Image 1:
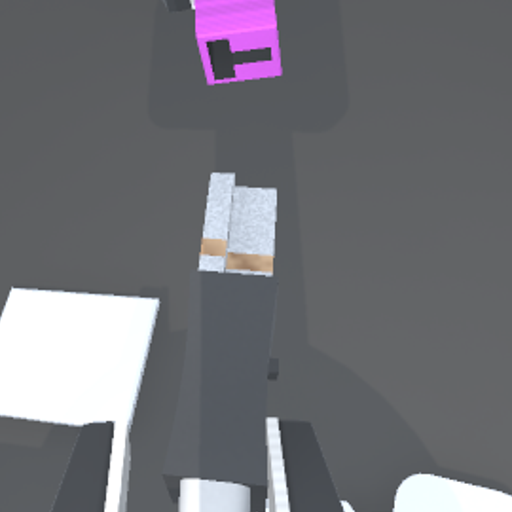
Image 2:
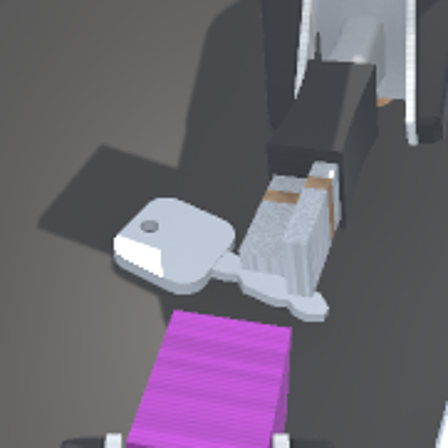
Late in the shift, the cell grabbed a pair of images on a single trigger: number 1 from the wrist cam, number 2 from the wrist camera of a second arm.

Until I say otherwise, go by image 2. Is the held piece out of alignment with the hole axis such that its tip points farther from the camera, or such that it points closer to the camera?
farther

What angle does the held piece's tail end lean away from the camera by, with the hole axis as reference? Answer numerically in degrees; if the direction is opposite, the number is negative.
-6.8

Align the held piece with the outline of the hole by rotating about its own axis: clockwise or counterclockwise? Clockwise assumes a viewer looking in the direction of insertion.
counterclockwise

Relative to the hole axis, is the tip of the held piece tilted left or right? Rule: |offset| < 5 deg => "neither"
left

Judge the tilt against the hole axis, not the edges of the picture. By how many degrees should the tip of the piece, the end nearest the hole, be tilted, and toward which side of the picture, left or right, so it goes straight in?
6.6° to the right

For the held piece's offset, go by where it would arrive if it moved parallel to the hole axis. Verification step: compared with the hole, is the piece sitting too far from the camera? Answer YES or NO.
YES
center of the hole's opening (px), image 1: [240, 57]
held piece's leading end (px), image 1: [244, 192]
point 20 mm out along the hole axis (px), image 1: [248, 155]
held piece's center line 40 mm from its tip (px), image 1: [220, 458]
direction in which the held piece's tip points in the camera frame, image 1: [0.12, -0.78, 0.62]
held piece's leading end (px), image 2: [273, 266]
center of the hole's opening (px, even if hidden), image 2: [231, 361]
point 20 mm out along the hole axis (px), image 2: [259, 254]
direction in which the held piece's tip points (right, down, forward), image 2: [-0.35, 0.50, -0.79]
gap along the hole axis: 23.8 mm
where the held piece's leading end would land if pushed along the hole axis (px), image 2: [243, 393]
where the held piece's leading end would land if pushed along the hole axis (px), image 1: [235, 76]
